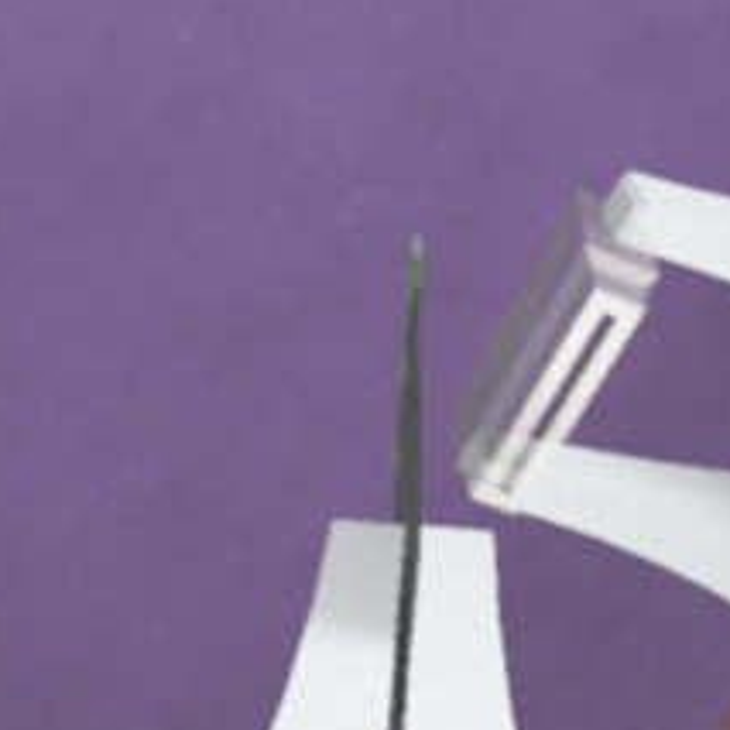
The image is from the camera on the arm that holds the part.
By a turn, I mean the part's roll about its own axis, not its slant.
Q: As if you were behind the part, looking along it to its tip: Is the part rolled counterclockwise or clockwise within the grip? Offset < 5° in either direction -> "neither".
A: neither
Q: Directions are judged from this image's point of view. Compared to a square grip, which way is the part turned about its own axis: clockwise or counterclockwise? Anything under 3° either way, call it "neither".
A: neither
